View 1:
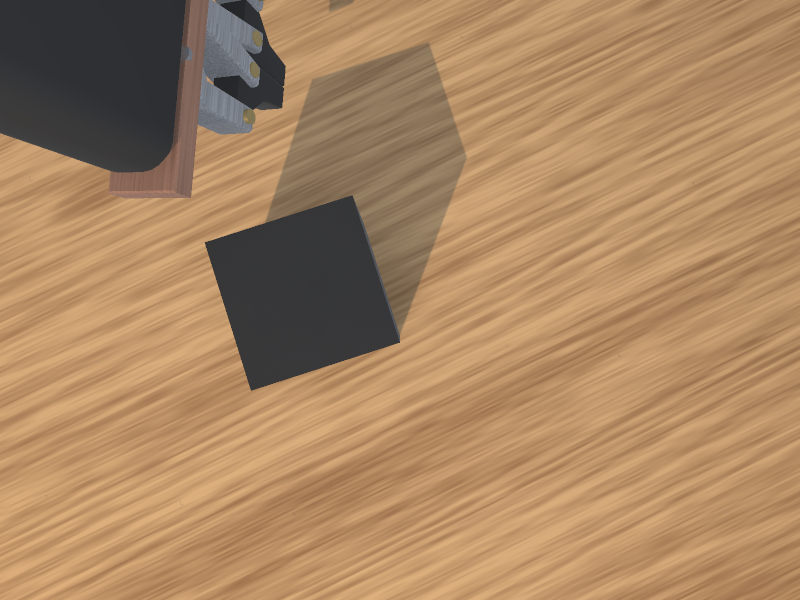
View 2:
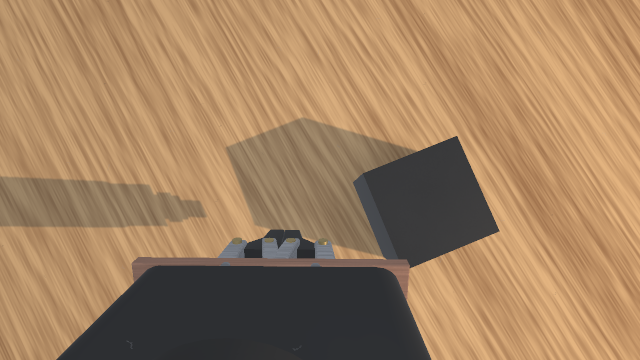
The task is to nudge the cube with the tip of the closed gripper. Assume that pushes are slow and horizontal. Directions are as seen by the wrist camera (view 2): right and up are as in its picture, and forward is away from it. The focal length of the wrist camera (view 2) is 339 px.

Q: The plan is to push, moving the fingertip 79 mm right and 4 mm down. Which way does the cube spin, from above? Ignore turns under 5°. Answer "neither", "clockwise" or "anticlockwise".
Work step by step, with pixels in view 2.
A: The push goes from (284, 238) to (432, 245).
In view 2, it goes mostly right.
The center of mass is at (416, 203). Projected to the push's height, it's at (423, 202).
The push's line passes below the center of mass.
Pushing right, below the center of mass, turns it counterclockwise.
Answer: anticlockwise

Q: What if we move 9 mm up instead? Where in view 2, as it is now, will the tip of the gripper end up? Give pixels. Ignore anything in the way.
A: (284, 220)

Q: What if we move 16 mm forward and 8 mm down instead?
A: (287, 247)
